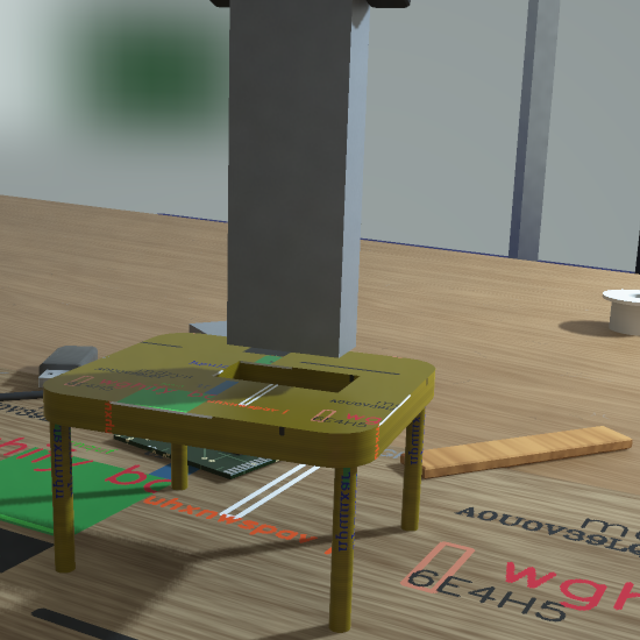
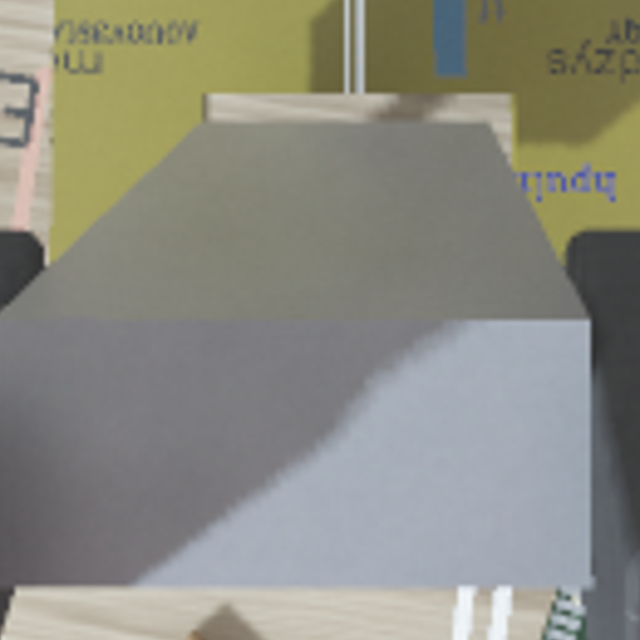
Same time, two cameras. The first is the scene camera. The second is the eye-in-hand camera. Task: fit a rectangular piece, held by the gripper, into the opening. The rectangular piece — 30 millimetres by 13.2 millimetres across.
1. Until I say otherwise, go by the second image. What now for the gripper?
It's lined up and straight, so push it straight in.
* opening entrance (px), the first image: (286, 375)
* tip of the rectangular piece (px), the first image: (291, 345)
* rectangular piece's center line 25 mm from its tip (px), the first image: (294, 247)
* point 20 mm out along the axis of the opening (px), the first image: (288, 299)
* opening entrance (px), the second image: (358, 174)
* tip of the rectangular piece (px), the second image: (345, 184)
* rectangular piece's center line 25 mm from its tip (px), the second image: (337, 221)
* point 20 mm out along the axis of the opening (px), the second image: (354, 200)
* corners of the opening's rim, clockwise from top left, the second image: (201, 94), (515, 94), (515, 255), (200, 255)
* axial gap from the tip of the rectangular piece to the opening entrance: 8.2 mm
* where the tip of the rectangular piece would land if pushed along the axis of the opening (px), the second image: (347, 174)
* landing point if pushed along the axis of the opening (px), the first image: (290, 376)
